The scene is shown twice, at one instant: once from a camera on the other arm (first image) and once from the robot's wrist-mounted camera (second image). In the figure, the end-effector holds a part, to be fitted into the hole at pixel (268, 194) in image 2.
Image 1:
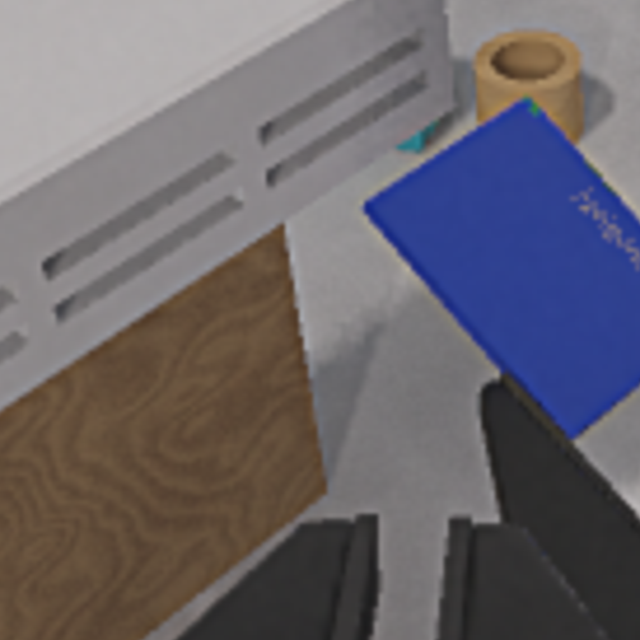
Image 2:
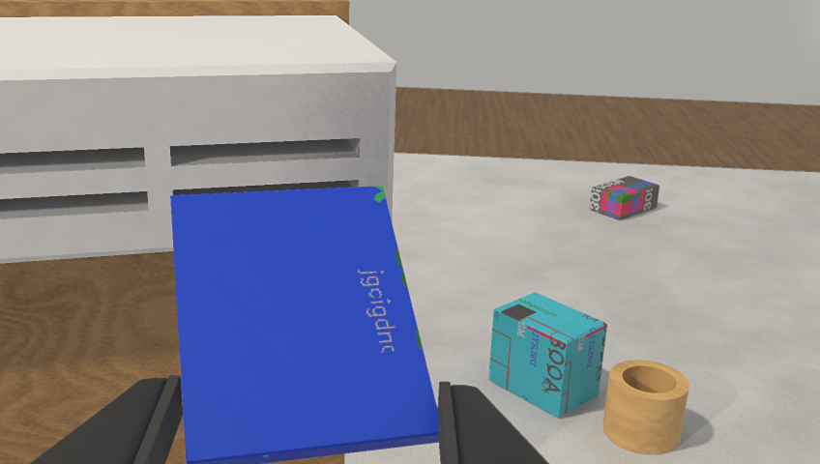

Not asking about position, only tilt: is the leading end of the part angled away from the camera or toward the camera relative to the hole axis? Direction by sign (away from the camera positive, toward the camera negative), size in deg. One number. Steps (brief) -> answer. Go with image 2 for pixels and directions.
Leading end at (278, 195)
30 mm back along its center line: (315, 433)
If it were straight, that would be at (328, 310)
The difference has a component of 130.7 px away from the camera
At about 9.49 px/mm, that's 130.7 / 9.49 = 13.8 mm
Its tail end leans asin(13.8 / 30) = 27° that way, so its leading end points toward the camera
Final answer: -27
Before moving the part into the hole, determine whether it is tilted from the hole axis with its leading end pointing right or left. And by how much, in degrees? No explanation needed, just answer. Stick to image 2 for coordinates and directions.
right, 11°
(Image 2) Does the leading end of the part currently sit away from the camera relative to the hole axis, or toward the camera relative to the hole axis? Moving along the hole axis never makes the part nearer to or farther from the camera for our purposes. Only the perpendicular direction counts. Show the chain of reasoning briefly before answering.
Image 2: leading end at (278, 195), hole at (268, 194)
Image 1: leading end at (446, 149), hole at (349, 127)
Let g be the gap along the axis, d the offset away from image 2's camera, and s the offset to the right in image 2
s ≈ 1.1 mm
In image 2 it looks 0.5 mm out along the axis: 0.35 g + 0.94 d - 0.01 s = 0.5
In image 1 it looks 9.9 mm out along the axis: 0.78 g + 0.58 d + 0.21 s = 9.9
Solving: g = 16.6 mm, d = -5.6 mm
Final answer: toward
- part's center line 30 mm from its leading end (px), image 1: (634, 364)
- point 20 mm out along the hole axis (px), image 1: (480, 200)
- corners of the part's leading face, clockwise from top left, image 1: (365, 199), (528, 93), (521, 103), (360, 209)
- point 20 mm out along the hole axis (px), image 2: (292, 251)
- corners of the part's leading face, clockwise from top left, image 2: (170, 194), (382, 184), (380, 196), (170, 206)
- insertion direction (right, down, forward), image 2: [-0.27, -0.36, 0.89]
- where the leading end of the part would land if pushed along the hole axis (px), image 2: (261, 154)
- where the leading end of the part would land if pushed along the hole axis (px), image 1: (339, 91)
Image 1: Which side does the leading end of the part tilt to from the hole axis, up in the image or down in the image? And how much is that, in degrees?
up, 20°
